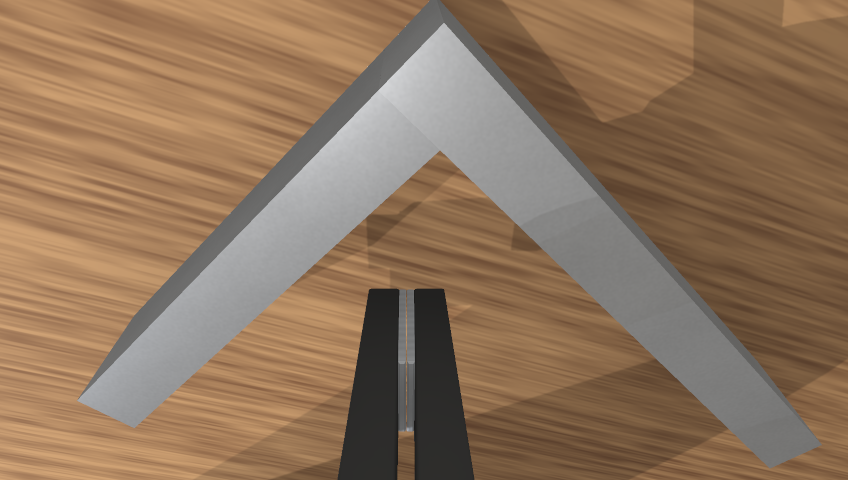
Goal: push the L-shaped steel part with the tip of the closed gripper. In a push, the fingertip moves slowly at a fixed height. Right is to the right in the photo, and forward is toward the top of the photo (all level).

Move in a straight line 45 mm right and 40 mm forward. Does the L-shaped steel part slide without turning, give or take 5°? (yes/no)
yes

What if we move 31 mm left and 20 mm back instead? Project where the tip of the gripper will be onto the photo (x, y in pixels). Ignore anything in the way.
(286, 384)
